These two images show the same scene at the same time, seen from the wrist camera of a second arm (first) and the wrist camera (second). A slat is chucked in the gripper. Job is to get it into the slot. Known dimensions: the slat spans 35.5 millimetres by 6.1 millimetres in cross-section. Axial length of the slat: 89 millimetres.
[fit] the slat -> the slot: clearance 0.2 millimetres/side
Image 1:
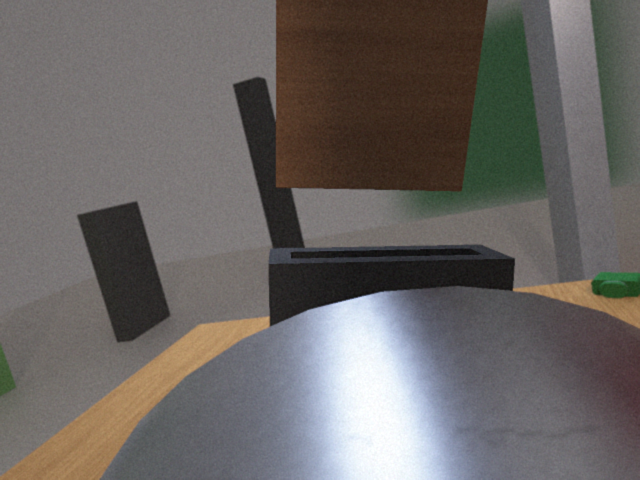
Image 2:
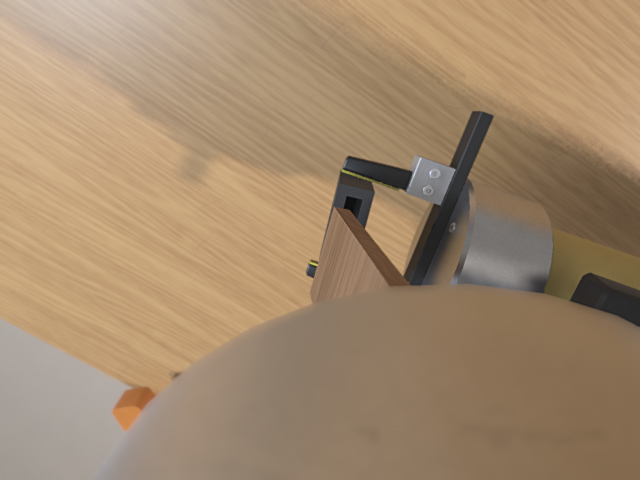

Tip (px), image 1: [367, 186]
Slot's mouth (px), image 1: [385, 253]
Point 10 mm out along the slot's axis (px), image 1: [386, 200]
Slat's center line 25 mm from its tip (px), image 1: [376, 48]
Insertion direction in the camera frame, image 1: [0.00, 0.99, 0.17]
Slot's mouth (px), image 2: [343, 239]
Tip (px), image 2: [329, 252]
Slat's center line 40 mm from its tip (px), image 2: [348, 294]
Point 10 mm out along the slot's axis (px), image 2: [343, 246]
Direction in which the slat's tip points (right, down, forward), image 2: [-0.13, -0.29, 0.95]
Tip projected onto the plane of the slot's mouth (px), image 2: [330, 243]
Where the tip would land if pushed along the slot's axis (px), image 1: [366, 248]
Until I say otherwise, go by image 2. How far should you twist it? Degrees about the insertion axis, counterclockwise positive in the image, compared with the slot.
+2
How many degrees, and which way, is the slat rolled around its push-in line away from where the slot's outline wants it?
2° clockwise.
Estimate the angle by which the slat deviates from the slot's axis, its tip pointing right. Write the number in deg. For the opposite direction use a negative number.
-11
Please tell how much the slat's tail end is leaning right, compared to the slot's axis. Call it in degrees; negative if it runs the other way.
11
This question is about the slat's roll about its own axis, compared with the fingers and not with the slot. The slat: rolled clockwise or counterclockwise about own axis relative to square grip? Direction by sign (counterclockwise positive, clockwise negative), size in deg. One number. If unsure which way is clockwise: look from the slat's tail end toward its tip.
-14
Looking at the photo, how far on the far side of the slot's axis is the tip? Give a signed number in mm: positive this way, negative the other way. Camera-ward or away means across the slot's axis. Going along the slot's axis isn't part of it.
1.8
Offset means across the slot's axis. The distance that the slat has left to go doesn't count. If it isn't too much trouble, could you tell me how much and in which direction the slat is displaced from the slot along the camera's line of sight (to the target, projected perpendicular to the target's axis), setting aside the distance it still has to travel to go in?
1.8 mm away from the camera
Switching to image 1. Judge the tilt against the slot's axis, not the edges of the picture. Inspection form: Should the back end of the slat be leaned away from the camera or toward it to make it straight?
The back end should be leaned 10° away from the camera.
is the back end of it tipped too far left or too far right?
right
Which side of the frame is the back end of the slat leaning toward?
Right
